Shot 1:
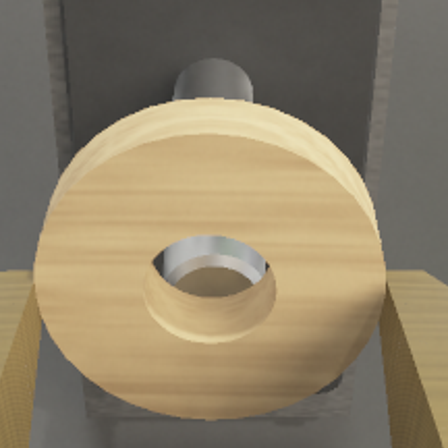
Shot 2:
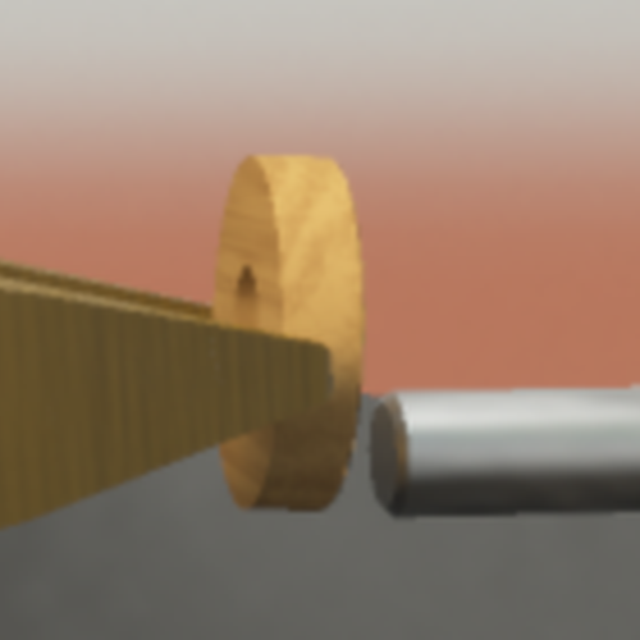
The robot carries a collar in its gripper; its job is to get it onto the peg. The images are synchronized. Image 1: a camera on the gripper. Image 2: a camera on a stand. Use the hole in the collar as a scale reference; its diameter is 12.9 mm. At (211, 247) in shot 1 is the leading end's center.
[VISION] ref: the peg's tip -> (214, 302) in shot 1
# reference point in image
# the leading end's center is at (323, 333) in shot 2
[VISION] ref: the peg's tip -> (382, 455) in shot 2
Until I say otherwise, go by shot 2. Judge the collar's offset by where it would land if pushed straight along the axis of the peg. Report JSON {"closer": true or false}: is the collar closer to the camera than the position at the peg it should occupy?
{"closer": true}
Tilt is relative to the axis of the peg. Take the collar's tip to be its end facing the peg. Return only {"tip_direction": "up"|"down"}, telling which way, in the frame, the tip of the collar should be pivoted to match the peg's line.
{"tip_direction": "up"}
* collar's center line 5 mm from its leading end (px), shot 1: (210, 275)
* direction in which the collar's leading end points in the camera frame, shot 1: [0.02, -0.68, 0.73]
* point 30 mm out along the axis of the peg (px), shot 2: (75, 461)
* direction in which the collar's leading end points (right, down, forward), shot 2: [1.00, 0.02, 0.07]
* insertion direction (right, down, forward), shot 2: [1.00, -0.02, 0.09]
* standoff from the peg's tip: 0.0057 m
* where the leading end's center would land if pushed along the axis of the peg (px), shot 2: (382, 332)
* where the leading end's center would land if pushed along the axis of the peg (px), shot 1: (211, 216)
